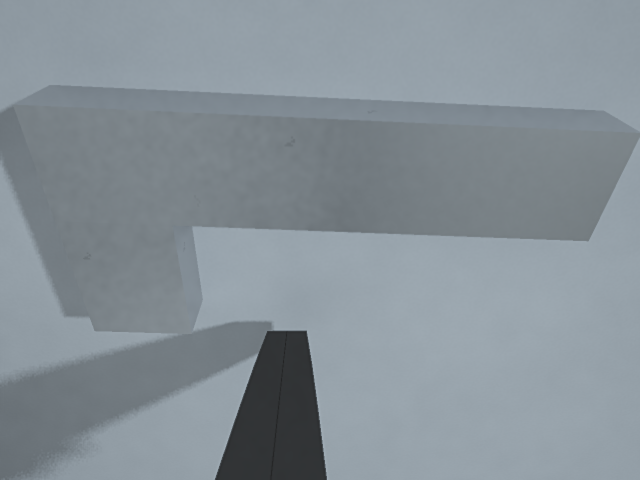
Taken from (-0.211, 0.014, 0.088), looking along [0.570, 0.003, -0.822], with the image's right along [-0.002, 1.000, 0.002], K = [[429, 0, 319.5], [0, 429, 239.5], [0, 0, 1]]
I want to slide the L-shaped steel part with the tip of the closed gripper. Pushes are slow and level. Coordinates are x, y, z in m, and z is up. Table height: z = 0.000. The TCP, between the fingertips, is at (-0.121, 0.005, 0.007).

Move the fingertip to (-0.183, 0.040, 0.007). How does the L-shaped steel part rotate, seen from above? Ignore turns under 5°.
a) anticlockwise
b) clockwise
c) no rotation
a
